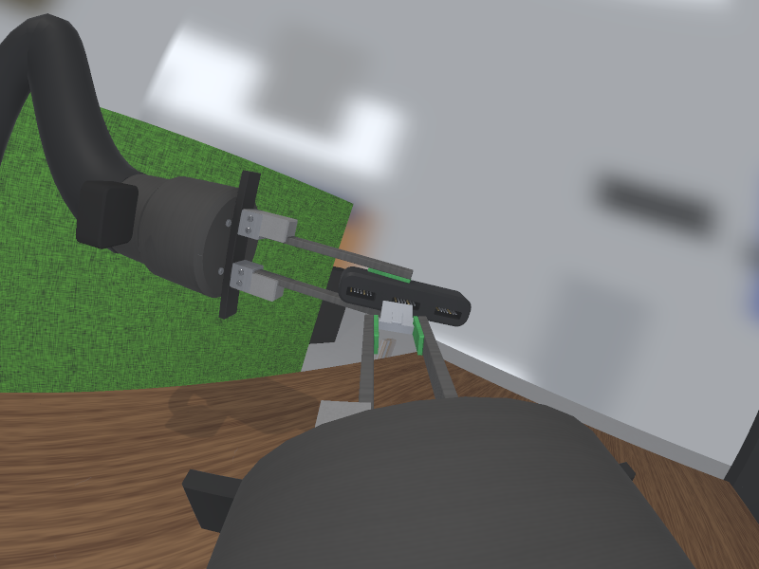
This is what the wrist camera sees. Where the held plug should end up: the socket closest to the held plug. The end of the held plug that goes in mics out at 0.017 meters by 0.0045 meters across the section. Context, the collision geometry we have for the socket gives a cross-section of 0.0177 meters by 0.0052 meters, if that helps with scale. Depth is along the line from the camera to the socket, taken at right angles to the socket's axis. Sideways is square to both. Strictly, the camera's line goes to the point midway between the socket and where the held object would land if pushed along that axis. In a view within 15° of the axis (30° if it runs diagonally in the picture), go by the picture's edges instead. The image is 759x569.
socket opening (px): (405, 304)
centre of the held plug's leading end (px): (397, 305)
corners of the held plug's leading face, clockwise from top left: (383, 300), (412, 305), (411, 311), (381, 306)
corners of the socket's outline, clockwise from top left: (392, 296), (420, 303), (418, 311), (390, 304)
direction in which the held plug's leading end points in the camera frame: [0.10, -0.47, 0.88]
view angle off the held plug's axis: 33 degrees
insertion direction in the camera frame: [-0.06, -0.24, 0.97]
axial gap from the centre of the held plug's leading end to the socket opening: 10.9 mm
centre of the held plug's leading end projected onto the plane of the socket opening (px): (395, 300)
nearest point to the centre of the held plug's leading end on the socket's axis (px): (408, 310)
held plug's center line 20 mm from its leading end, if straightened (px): (401, 318)

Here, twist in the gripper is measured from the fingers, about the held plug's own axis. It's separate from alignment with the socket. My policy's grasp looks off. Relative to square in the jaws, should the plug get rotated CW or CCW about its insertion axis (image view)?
CCW

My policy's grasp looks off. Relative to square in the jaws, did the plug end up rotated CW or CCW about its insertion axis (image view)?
CW

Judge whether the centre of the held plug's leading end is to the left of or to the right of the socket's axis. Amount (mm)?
left, 5.0 mm

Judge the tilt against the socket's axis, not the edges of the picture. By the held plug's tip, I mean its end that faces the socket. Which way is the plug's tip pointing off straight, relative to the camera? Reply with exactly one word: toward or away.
toward

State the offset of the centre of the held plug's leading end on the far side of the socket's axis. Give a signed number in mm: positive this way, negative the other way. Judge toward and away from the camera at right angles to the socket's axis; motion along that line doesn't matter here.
-4.9

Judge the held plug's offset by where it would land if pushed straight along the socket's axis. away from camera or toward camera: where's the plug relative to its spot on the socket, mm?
toward camera, 4.9 mm

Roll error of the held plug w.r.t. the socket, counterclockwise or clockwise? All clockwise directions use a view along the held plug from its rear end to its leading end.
counterclockwise

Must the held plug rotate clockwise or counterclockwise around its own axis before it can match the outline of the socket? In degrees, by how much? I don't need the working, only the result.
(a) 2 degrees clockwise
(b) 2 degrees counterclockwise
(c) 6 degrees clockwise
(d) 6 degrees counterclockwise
c

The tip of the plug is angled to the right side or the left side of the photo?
It is angled to the right side.

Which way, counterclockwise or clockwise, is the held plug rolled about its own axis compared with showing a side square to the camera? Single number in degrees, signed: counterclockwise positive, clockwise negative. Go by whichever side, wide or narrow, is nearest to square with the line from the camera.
-6

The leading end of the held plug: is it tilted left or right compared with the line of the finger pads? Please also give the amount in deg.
right, 5 degrees
